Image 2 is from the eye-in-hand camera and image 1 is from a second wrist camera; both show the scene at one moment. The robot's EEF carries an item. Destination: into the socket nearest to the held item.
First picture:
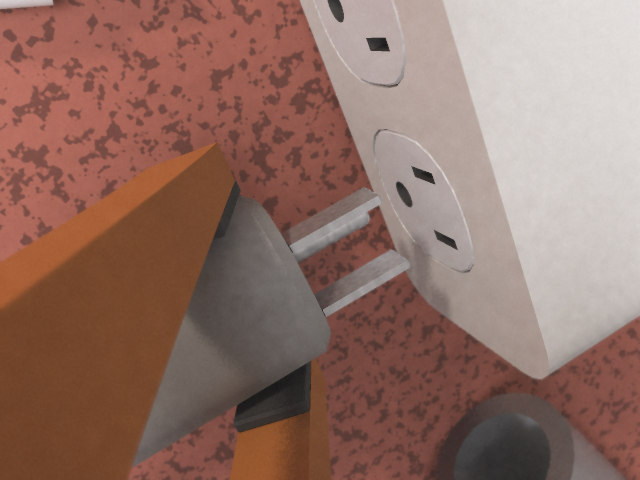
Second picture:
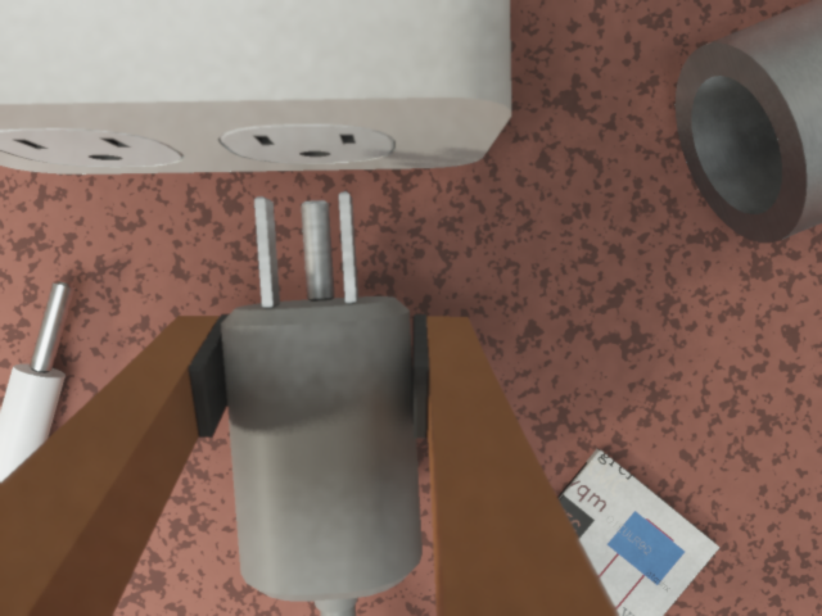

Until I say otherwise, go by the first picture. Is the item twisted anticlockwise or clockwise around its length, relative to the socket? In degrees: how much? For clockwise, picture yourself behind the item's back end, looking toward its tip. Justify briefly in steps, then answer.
Across its tip, its midline runs from [361, 183] to [391, 252]
Matched to the socket, that would run from [361, 183] to [391, 251]
So it's rolled about 1° anticlockwise
=> anticlockwise, 1°
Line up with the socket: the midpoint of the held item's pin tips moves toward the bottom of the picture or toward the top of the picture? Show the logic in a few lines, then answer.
Tip at [376, 218], socket at [419, 201]
Gap along the axis ≈ 8.1 mm
Pushed straight in, it lands at [415, 197]
Its miss has a component of 5.7 px toward the top of the picture
Scale that way ≈ 5.66 px/mm
Offset = 5.7 / 5.66 = 1.0 mm
=> down
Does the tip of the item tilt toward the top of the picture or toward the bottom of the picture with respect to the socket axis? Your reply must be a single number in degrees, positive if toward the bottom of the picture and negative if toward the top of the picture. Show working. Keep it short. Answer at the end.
Tip at [376, 218]
30 mm back along its center line: [225, 305]
If it were straight, that would be at [223, 303]
The difference has a component of 2.5 px toward the bottom of the picture
At about 6.01 px/mm, that's 2.5 / 6.01 = 0.4 mm
Its back end leans asin(0.4 / 30) = 1° that way, so its tip points toward the top of the picture
=> -1
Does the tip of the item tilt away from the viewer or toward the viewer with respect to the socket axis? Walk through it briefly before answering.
If it were straight, the item would be seen about 74° from end-on
It's seen about 77° from end-on
Its back end leans 77 - 74 = 3° away from the viewer, so its tip points toward the viewer
=> toward
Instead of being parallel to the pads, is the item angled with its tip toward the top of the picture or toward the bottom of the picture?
up
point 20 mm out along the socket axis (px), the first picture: [322, 255]
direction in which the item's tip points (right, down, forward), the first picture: [0.86, -0.49, 0.15]
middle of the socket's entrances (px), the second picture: [310, 146]
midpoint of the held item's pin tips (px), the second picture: [309, 198]
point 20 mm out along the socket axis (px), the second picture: [313, 271]
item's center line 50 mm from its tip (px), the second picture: [329, 497]
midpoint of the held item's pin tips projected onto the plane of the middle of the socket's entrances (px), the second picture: [308, 148]
